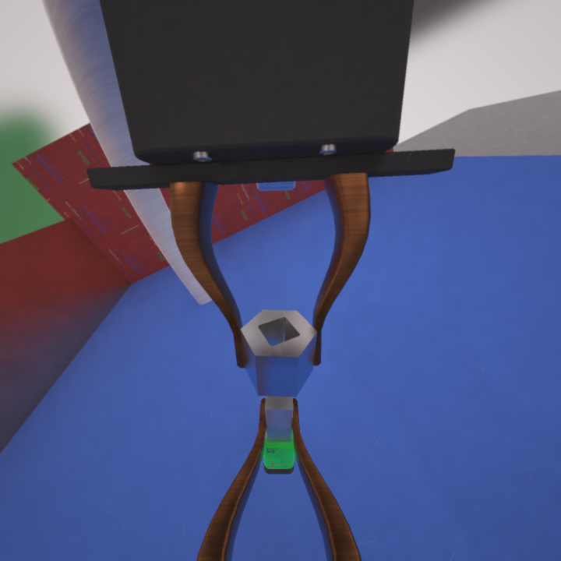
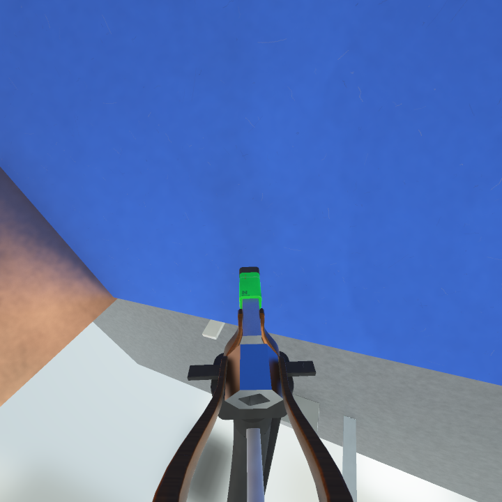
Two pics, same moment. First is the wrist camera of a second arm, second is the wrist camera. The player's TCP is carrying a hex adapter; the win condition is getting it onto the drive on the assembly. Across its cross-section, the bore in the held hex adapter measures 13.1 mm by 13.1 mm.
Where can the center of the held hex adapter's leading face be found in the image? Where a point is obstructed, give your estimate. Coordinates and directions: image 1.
(278, 369)
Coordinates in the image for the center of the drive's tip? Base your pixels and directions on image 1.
(279, 396)
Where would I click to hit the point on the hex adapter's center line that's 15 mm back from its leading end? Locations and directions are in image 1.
(278, 345)
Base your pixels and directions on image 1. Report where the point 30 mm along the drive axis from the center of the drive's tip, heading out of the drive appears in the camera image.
(279, 352)
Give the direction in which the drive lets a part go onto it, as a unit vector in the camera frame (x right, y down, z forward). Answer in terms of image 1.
[0.00, 0.84, 0.54]
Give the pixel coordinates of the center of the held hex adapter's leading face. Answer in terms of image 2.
(252, 355)
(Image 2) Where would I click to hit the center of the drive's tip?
(252, 340)
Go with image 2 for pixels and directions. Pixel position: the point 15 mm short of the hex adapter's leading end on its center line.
(253, 382)
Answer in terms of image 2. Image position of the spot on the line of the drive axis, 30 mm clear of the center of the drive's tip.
(254, 391)
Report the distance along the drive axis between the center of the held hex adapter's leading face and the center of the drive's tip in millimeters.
12.2 mm
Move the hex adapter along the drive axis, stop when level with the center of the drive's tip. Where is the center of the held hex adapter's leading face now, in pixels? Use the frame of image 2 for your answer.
(251, 336)
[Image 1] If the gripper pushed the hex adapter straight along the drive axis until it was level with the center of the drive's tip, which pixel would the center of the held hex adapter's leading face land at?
(278, 385)
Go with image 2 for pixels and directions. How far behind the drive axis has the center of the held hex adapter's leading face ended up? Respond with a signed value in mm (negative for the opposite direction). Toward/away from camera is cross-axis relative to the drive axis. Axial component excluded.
-5.4
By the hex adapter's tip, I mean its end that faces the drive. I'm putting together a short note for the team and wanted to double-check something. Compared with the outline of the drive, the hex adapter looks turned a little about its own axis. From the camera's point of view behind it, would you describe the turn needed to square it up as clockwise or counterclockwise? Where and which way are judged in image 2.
Clockwise
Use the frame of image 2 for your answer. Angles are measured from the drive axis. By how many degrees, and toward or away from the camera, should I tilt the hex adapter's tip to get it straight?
2 degrees, toward the camera.
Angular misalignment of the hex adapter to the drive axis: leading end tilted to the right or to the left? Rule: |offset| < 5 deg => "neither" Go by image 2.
neither
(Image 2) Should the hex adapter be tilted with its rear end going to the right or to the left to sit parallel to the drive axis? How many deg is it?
0 deg
